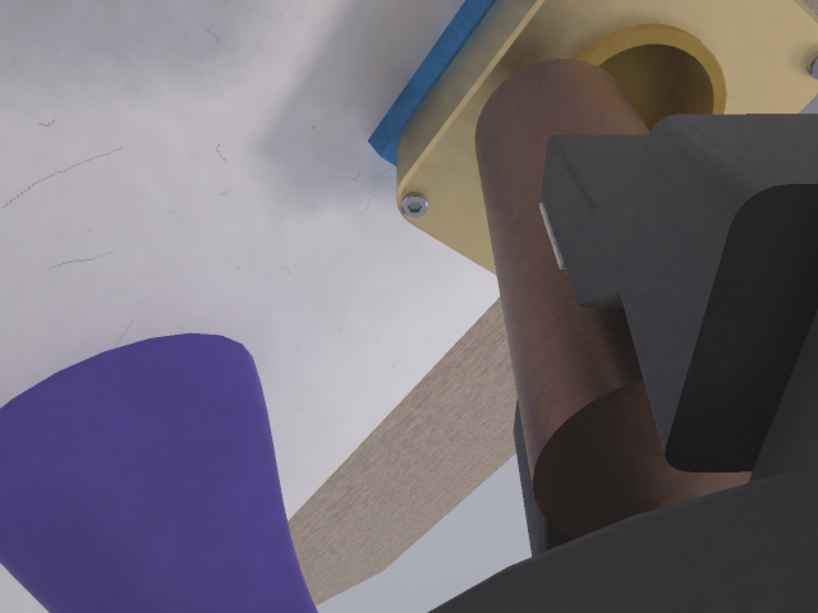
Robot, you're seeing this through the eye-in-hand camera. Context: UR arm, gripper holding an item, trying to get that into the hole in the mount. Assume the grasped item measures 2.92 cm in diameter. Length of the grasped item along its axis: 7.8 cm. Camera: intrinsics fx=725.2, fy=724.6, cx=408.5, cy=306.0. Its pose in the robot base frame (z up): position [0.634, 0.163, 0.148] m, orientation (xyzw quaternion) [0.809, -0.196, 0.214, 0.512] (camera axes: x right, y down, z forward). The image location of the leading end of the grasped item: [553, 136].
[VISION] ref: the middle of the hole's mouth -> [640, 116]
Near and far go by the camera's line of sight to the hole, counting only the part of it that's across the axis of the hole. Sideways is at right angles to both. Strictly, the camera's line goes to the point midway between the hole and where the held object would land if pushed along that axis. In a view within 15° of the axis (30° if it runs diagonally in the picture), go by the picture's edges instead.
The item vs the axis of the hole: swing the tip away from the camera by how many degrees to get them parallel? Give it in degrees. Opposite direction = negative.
+2
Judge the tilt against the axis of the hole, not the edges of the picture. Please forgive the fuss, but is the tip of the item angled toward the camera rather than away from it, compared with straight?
Yes
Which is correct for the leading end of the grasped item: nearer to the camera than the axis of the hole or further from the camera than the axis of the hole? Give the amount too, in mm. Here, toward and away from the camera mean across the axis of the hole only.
Nearer, 15.3 mm
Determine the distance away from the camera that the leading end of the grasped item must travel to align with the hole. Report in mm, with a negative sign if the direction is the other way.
+15.3
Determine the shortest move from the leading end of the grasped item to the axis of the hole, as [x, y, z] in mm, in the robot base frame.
[17.1, -5.1, 13.1]
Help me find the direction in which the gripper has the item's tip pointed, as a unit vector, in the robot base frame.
[0.44, -0.46, -0.77]
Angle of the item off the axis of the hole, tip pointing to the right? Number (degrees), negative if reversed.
+1
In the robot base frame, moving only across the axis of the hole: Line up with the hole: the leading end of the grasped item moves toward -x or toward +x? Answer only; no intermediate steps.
+x
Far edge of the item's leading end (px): [588, 193]
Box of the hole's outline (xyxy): [569, 44, 713, 181]
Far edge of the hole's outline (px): [669, 169]
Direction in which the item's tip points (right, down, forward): [-0.01, -0.62, 0.78]
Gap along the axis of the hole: 18.6 mm
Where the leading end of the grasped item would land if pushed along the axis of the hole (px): [538, 100]
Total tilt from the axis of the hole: 3°
